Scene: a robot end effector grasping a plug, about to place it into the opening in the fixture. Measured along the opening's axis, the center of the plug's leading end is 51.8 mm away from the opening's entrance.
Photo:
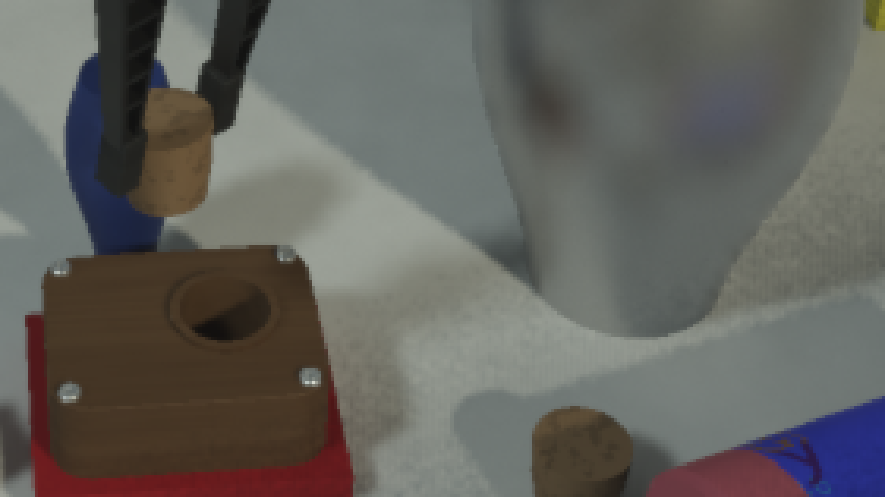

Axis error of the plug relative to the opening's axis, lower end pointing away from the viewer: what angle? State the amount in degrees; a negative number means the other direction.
-2
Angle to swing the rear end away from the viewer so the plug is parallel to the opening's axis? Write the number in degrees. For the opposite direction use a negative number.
-2
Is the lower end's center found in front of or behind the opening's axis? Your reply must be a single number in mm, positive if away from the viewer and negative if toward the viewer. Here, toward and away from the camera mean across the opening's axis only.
-14
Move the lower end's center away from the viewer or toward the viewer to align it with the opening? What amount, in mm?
away, 14 mm
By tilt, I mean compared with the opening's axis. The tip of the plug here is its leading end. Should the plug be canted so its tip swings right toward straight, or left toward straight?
Left
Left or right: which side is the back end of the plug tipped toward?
Left
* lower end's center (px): (167, 191)
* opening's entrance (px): (224, 308)
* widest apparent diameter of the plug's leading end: 80 px
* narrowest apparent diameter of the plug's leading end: 50 px
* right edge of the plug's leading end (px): (207, 189)
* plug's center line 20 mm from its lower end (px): (161, 125)
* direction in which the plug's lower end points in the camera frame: [0.08, 0.85, 0.52]
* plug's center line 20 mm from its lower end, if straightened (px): (166, 127)
